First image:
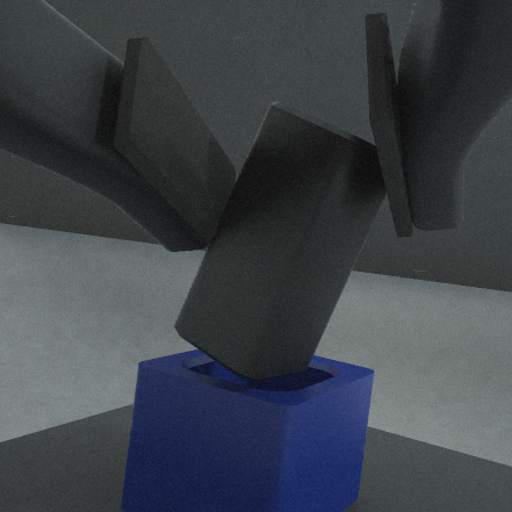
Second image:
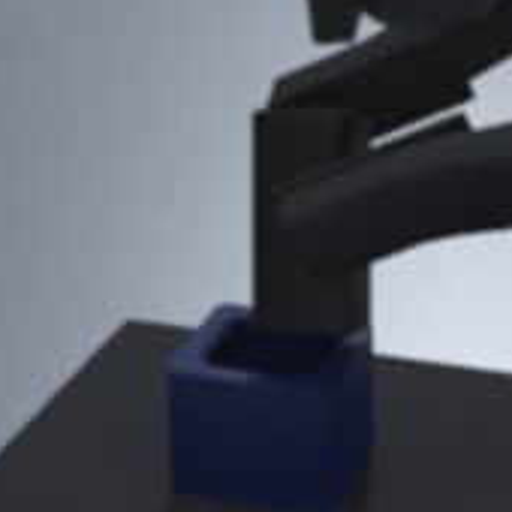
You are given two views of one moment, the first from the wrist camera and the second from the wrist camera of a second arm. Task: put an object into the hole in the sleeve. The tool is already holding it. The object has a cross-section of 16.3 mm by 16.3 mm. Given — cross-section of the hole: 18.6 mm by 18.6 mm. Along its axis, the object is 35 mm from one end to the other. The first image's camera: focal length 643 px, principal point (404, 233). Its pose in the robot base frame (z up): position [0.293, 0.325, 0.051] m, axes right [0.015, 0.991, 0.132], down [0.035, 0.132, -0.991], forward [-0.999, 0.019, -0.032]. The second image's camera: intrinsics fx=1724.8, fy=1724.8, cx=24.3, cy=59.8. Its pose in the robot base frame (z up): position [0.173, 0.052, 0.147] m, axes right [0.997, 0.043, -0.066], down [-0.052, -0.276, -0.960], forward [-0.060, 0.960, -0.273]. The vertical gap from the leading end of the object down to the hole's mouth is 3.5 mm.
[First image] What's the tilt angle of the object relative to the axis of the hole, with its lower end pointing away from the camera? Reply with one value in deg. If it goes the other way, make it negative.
6
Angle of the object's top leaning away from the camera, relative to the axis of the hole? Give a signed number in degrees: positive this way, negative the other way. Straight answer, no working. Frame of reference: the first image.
-6
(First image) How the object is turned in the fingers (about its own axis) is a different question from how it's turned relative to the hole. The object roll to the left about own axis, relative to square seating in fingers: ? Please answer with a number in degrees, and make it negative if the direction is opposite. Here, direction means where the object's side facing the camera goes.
22
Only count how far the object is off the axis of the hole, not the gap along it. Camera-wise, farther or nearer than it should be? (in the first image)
Nearer
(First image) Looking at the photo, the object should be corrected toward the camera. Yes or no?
No
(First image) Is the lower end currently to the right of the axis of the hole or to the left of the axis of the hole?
left
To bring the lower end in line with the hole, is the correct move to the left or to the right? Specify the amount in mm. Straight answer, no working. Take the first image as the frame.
right, 3.7 mm
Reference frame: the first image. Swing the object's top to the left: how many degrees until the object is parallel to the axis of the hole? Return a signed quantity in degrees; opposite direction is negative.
16
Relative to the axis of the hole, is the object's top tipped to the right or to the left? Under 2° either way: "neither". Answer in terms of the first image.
right
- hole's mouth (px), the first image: (264, 367)
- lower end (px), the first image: (241, 351)
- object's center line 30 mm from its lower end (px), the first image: (324, 163)
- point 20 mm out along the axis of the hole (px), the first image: (280, 240)
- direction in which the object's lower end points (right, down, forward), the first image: [-0.42, 0.91, 0.08]
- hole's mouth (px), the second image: (270, 345)
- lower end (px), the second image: (312, 330)
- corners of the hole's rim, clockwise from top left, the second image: (235, 314), (343, 329), (309, 378), (196, 361)
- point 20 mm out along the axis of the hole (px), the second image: (267, 229)
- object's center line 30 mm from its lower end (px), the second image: (312, 141)
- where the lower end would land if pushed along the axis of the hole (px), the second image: (312, 350)
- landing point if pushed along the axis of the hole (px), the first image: (238, 375)
